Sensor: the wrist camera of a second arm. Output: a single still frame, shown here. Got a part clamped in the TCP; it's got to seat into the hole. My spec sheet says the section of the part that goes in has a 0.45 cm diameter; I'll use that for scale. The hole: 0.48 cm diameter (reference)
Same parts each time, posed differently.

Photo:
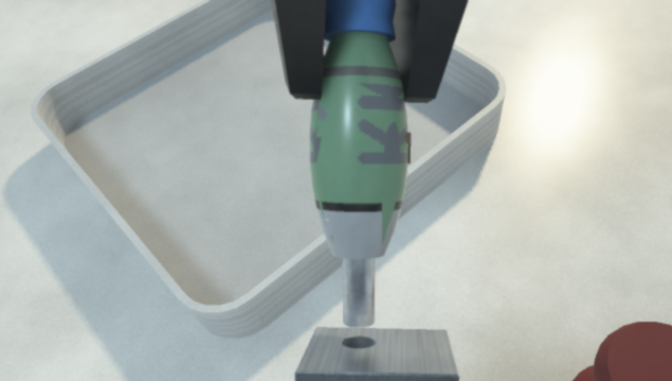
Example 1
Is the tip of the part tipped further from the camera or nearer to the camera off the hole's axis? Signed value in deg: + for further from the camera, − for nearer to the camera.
0
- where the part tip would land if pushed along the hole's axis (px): [358, 342]
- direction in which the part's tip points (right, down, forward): [-0.01, 0.98, 0.20]

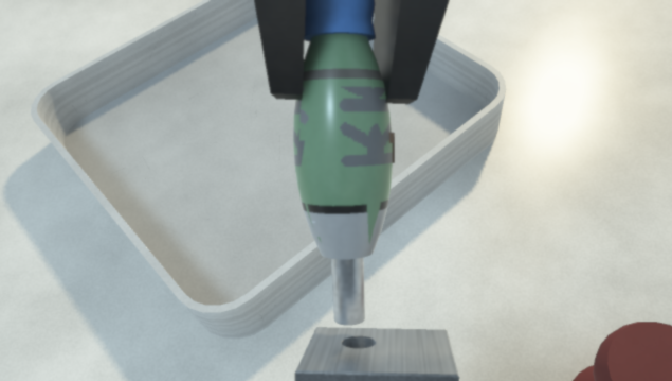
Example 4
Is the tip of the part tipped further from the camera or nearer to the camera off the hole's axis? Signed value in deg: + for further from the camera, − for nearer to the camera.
+2
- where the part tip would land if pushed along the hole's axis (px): [349, 338]
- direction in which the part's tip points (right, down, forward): [0.02, 0.97, 0.24]

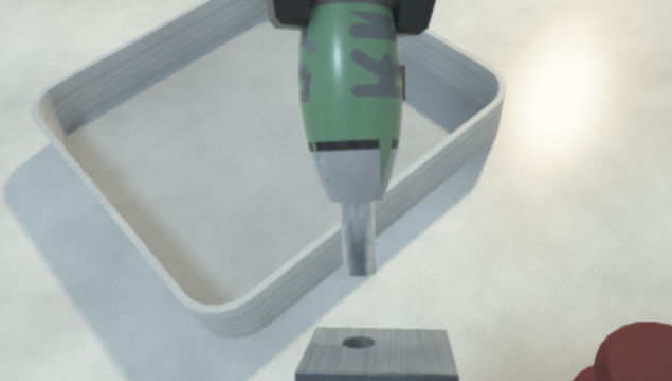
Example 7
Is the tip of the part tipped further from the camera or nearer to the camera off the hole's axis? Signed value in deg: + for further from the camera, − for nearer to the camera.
0
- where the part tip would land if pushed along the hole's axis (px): [359, 346]
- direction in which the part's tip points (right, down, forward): [0.04, 0.98, 0.20]

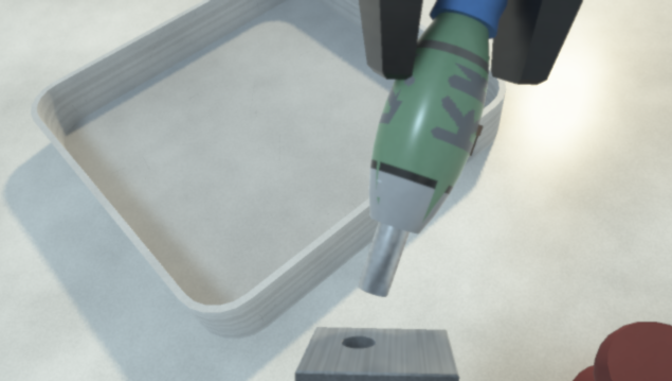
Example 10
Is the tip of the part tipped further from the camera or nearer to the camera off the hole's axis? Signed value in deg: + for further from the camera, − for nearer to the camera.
-2
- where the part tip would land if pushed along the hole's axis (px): [372, 339]
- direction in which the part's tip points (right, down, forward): [-0.32, 0.94, 0.14]
